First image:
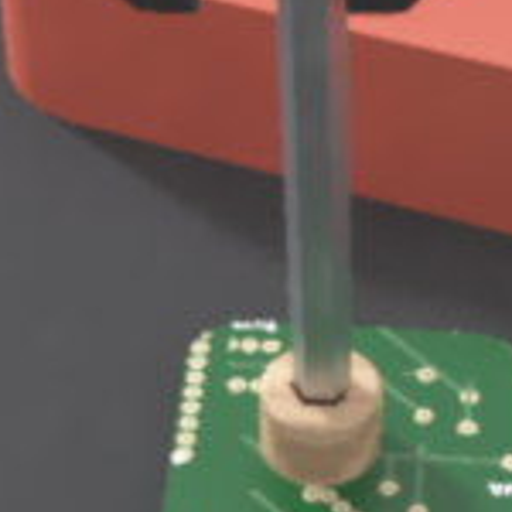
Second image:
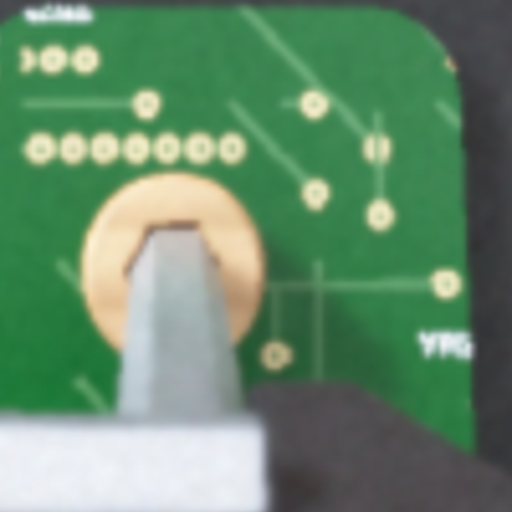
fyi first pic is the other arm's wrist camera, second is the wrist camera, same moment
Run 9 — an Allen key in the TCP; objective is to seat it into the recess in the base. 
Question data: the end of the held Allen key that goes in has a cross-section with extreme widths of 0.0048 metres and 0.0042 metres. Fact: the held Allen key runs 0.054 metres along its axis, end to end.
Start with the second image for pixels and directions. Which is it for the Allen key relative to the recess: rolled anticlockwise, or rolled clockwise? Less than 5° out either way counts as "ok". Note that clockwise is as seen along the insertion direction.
ok
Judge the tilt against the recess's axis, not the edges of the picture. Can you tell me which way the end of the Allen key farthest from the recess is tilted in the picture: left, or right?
Left
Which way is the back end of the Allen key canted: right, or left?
It's canted left.
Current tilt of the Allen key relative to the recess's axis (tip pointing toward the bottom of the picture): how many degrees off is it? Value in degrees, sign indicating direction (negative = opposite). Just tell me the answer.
-5.5
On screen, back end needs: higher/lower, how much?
Higher, 5.5°
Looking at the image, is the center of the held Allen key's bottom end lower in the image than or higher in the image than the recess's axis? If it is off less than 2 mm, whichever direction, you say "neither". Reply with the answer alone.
neither
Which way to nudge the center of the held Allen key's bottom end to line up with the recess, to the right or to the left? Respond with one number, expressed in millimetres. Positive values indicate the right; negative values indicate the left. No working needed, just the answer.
0.0
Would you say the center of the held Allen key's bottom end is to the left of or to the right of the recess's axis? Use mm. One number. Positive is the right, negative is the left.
0.0
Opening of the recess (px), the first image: (321, 384)
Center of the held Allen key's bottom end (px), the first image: (322, 380)
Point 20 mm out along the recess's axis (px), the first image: (328, 189)
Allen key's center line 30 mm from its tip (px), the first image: (314, 98)
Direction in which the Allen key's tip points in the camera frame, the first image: [0.10, 0.51, 0.85]
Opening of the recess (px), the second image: (174, 270)
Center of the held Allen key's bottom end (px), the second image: (175, 270)
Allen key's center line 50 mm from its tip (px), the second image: (184, 480)
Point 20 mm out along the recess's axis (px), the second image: (192, 285)
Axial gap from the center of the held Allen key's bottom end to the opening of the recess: 0.4 mm
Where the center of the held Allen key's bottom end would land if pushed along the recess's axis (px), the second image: (175, 270)
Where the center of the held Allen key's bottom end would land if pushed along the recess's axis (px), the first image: (322, 384)
